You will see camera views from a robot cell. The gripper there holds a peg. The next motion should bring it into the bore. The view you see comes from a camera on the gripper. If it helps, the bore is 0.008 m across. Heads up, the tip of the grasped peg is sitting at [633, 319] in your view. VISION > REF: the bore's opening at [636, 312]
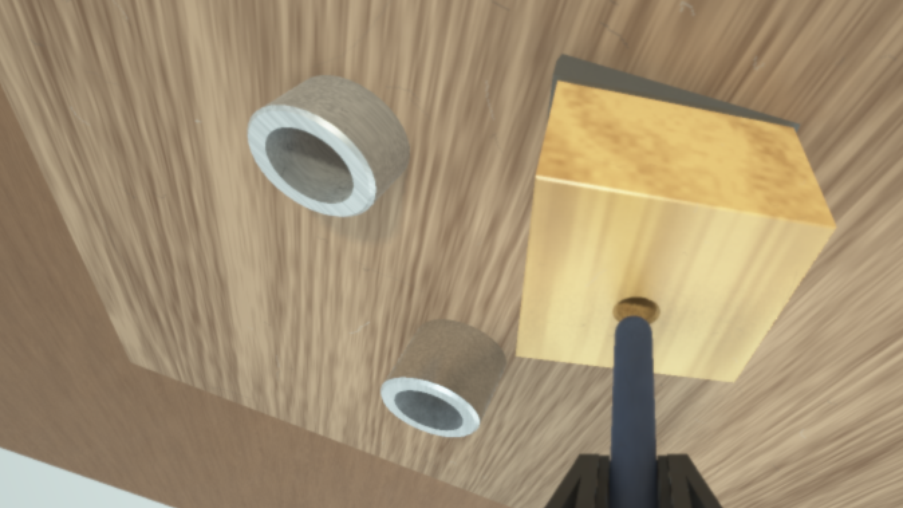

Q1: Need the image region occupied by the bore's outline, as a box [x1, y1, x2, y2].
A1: [616, 299, 656, 324]

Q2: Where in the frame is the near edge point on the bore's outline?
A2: [636, 299]

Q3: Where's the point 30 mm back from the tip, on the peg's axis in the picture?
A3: [633, 475]

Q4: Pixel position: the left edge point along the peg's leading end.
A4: [625, 319]

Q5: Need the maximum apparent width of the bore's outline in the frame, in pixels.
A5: 40 px

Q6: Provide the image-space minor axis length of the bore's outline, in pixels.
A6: 25 px

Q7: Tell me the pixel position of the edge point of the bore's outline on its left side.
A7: [616, 312]

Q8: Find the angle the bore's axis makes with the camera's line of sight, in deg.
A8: 52°

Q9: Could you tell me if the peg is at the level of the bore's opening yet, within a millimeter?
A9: Yes

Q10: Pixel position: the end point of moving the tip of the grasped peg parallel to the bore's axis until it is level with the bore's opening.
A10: [633, 319]

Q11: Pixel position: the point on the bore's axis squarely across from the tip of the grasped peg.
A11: [636, 312]

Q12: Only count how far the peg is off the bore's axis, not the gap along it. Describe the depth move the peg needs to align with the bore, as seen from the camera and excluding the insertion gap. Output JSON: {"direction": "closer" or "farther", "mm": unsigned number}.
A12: {"direction": "closer", "mm": 2.2}

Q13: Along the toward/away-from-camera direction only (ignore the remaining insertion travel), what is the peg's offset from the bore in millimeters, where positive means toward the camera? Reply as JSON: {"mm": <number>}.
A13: {"mm": -2.2}
